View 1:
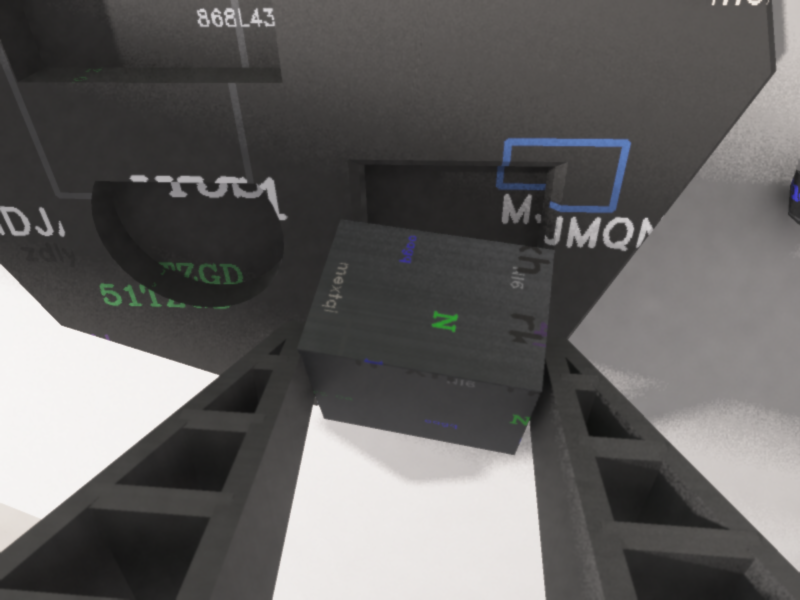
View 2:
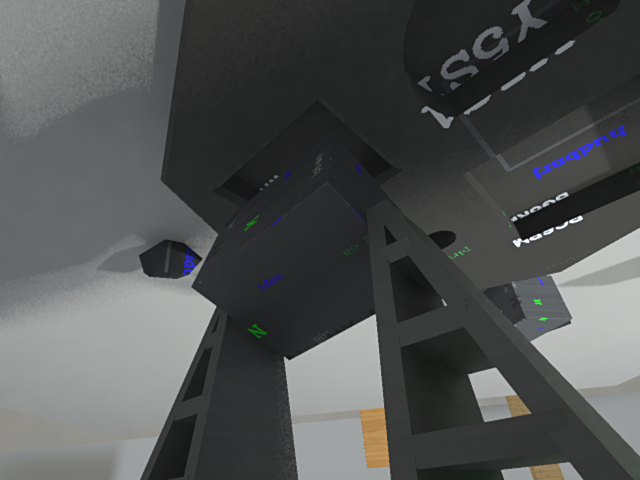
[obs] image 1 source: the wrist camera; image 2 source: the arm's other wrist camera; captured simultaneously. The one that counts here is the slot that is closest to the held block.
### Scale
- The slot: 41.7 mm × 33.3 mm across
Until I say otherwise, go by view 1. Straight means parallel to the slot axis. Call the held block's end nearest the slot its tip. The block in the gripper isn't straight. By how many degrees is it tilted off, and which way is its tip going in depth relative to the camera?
20°, tip toward the camera
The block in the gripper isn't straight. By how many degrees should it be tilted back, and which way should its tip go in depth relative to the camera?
20°, tip away from the camera
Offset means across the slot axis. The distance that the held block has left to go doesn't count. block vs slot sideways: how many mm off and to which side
2.2 mm, left
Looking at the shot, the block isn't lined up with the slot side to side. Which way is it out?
Left
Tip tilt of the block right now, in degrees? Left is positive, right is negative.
-9°
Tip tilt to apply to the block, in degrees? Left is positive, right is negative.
+9°
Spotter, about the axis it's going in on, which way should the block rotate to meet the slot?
Counterclockwise
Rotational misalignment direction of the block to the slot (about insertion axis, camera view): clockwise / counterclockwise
clockwise
